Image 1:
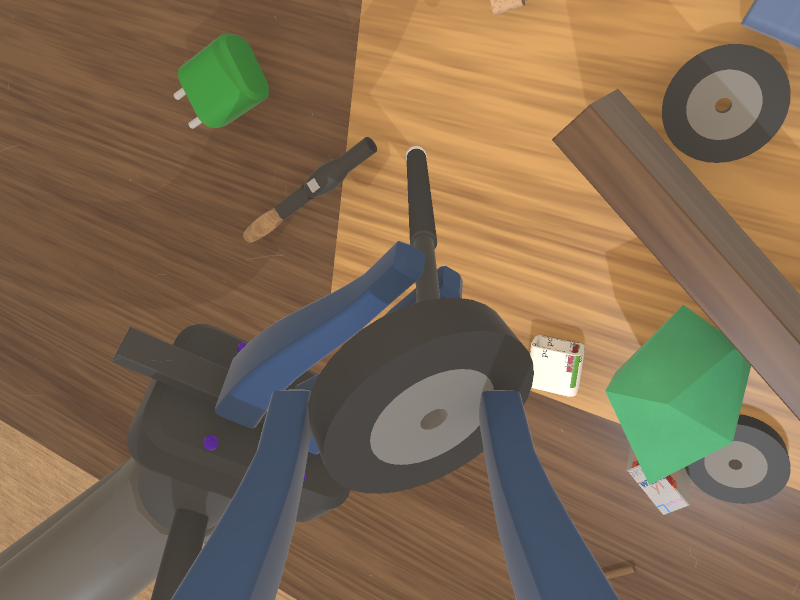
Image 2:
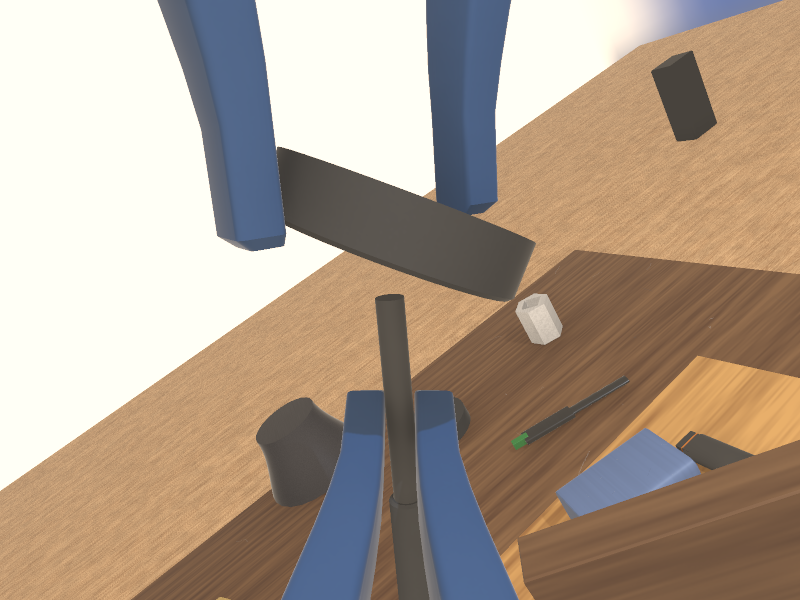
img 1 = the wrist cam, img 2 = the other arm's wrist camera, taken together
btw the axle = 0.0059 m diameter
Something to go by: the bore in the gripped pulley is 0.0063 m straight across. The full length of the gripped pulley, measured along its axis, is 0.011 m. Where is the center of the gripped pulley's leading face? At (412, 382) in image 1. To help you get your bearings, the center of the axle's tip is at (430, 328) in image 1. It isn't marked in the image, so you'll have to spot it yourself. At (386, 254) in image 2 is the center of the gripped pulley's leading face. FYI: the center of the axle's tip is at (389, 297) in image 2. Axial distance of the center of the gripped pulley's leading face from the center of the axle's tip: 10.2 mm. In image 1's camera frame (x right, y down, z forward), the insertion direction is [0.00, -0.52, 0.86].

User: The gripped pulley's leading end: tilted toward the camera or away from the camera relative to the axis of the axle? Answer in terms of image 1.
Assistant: Toward
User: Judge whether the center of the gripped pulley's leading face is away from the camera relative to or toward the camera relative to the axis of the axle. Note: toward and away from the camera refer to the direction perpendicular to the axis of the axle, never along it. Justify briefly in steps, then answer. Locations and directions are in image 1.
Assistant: Image 1: leading end at (412, 382), axle at (430, 328)
Image 2: leading end at (386, 254), axle at (389, 297)
Let g be the gap along the axis, d the offset away from image 1's camera, and s the offset to the right in image 1
s ≈ -4.9 mm
In image 1 it looks 11.3 mm out along the axis: 0.56 g + 0.83 d + 0.03 s = 11.3
In image 2 it looks 7.9 mm out along the axis: 0.97 g - 0.19 d + 0.14 s = 7.9
Solving: g = 10.2 mm, d = 6.9 mm
Final answer: Away
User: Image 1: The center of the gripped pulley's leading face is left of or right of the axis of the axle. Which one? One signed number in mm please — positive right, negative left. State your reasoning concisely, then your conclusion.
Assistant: Leading end at (412, 382), axle at (430, 328)
Gap along the axis ≈ 10.2 mm
Pushed straight on, it lands at (411, 354)
Its miss has a component of 21.2 px left
Scale that way ≈ 4.32 px/mm
Offset = 21.2 / 4.32 = 4.9 mm
Final answer: -4.9
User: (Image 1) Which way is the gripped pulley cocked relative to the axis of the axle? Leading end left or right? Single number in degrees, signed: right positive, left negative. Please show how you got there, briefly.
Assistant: Leading end at (412, 382)
10 mm back along its center line: (431, 415)
If it were straight, that would be at (413, 412)
The difference has a component of 18.5 px right
At about 4.82 px/mm, that's 18.5 / 4.82 = 3.8 mm
Its tail end leans asin(3.8 / 10) = 22° that way, so its leading end points left
Final answer: -22
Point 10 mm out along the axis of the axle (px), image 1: (433, 354)
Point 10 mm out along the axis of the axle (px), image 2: (385, 247)
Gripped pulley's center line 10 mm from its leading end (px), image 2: (405, 201)
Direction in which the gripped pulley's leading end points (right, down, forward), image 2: [-0.35, 0.93, 0.14]
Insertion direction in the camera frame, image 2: [0.08, 0.97, 0.24]
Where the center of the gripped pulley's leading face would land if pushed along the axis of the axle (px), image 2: (391, 308)
